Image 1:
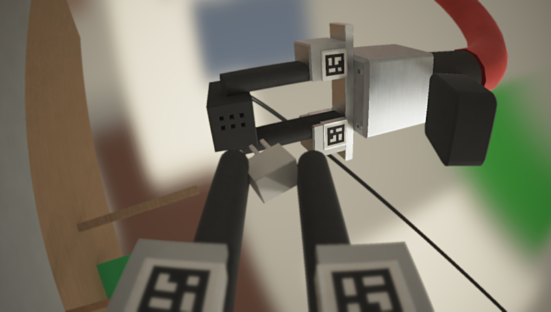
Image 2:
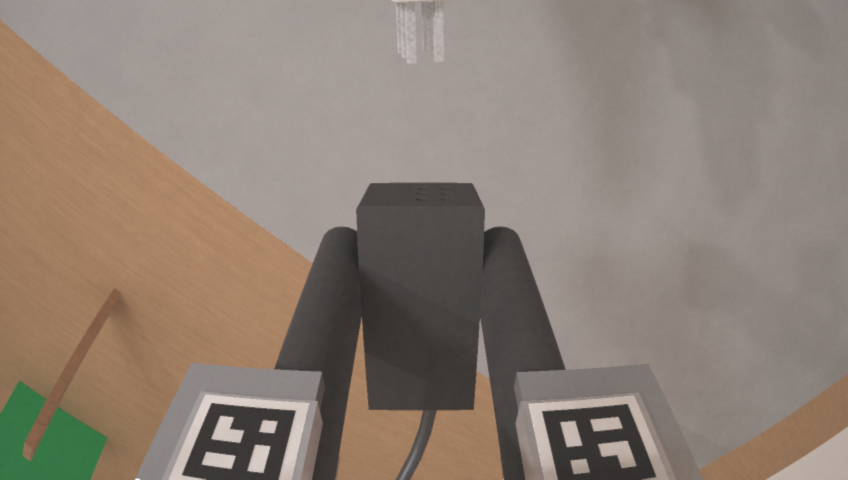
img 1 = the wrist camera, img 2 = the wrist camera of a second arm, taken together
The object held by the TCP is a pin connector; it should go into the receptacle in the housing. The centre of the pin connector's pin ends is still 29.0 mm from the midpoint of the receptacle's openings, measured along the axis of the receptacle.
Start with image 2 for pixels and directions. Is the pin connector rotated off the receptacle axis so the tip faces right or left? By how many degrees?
Right, 1°
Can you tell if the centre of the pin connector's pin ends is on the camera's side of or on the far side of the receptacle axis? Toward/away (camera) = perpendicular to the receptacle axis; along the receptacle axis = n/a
Camera's side
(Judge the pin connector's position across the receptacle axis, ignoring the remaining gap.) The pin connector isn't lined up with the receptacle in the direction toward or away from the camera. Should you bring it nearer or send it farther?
Farther
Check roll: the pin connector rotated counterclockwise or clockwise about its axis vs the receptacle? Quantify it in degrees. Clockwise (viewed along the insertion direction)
Counterclockwise, 12°
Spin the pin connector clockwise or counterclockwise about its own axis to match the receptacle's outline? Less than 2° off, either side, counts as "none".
Clockwise
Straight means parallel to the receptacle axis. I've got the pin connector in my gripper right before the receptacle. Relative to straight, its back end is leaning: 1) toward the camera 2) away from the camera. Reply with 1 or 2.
1
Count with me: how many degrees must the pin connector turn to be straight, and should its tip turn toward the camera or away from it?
15 degrees, toward the camera.
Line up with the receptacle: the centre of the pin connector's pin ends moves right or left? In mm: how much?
Right, 3.1 mm
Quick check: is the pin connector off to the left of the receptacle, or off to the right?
It's off to the left.
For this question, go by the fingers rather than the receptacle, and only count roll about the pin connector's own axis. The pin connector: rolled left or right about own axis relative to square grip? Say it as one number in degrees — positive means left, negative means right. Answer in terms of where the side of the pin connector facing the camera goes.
-18
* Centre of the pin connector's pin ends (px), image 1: [252, 151]
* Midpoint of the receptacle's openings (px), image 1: [232, 121]
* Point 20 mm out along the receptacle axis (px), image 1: [234, 138]
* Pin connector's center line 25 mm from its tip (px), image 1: [279, 181]
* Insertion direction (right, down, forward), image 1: [-0.17, -0.47, 0.87]
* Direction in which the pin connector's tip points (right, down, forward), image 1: [-0.43, -0.43, 0.80]
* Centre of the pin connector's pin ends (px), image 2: [419, 56]
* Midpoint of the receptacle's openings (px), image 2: [434, 193]
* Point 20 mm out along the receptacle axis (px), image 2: [434, 100]
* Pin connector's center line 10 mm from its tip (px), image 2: [418, 5]
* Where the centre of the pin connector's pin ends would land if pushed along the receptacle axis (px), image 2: [419, 200]
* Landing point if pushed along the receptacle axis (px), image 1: [246, 125]
